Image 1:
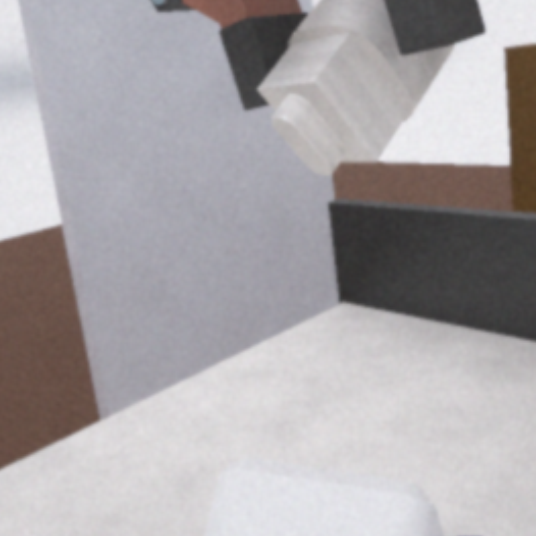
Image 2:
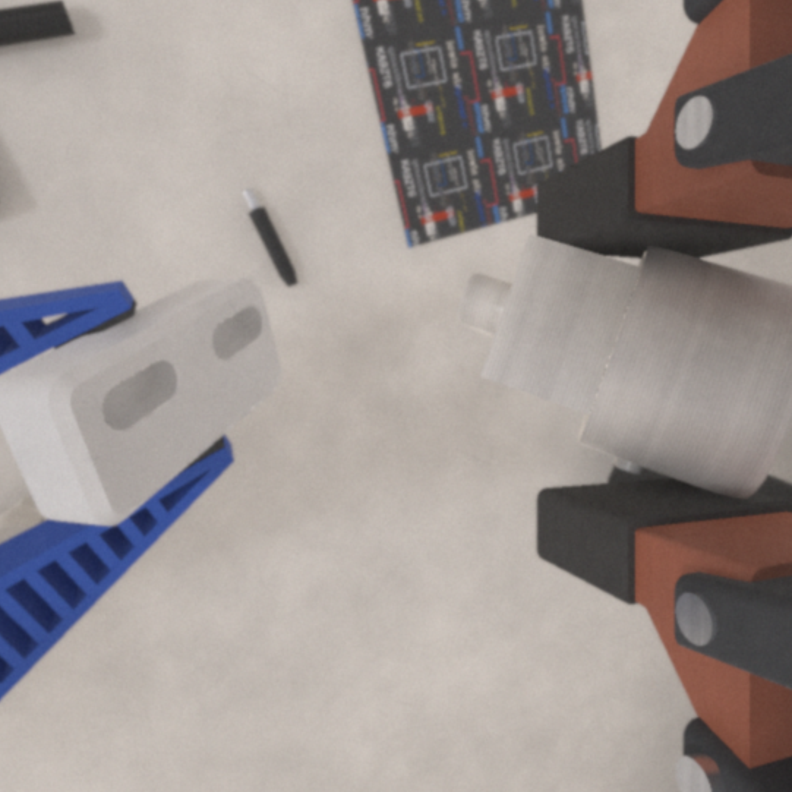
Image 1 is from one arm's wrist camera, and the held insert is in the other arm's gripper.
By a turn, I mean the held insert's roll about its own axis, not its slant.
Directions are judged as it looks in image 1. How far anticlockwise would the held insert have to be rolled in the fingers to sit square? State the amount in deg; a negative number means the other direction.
-2
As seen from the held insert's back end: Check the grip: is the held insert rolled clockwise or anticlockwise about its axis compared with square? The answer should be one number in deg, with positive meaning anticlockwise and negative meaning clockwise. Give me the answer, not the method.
-2
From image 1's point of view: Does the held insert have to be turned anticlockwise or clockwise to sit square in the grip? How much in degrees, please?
clockwise, 2 degrees
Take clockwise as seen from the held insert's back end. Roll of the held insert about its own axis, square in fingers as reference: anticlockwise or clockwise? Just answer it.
clockwise
